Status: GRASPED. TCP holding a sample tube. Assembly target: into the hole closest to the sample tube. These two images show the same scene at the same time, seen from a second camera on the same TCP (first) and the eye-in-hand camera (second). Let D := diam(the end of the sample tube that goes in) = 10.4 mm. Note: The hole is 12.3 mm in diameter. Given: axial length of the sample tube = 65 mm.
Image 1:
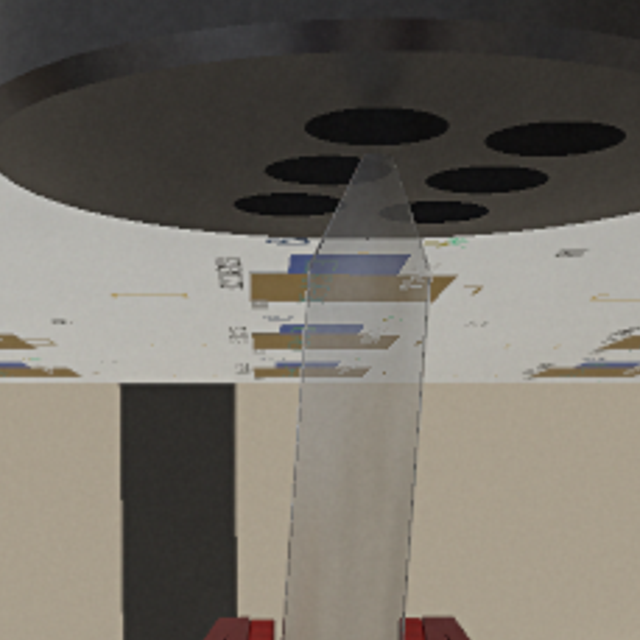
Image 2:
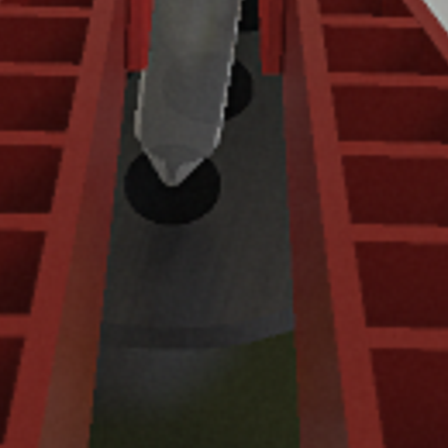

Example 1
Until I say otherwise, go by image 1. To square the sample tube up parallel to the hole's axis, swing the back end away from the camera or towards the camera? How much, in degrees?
0 degrees
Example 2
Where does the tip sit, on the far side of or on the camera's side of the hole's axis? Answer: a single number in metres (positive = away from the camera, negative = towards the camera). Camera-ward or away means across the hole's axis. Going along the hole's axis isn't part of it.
-0.0010
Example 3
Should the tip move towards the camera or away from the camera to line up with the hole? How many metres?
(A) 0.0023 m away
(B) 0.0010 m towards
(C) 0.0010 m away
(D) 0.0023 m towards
C
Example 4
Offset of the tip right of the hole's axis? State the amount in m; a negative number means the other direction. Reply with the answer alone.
+0.0001
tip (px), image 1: (378, 157)
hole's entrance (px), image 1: (376, 127)
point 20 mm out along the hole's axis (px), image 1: (377, 365)
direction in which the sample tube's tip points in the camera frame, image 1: [0.07, -1.00, -0.03]
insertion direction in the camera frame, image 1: [-0.01, -1.00, -0.04]
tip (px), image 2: (171, 176)
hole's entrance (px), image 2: (172, 183)
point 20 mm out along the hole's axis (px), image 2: (173, 76)
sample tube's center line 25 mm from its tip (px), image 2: (189, 40)
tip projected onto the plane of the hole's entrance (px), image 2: (171, 190)
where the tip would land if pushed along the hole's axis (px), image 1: (378, 124)
